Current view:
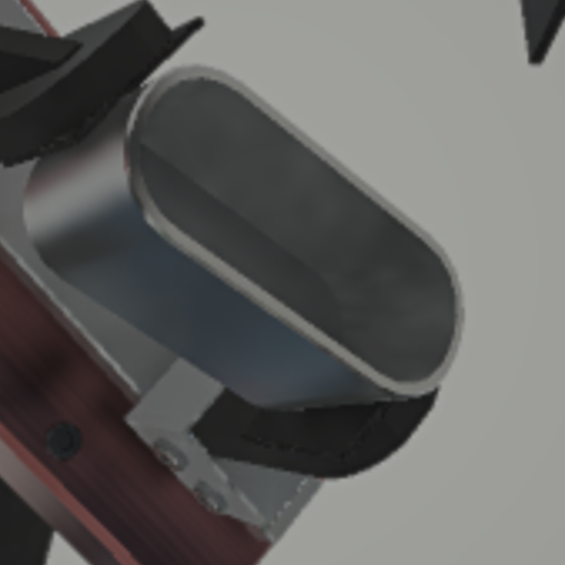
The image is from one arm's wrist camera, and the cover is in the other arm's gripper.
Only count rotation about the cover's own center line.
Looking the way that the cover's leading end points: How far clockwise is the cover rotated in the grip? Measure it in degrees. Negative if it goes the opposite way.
15

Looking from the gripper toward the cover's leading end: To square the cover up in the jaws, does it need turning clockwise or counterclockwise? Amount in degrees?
15 degrees counterclockwise

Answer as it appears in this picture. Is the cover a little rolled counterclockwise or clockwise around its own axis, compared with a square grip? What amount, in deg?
15 degrees counterclockwise
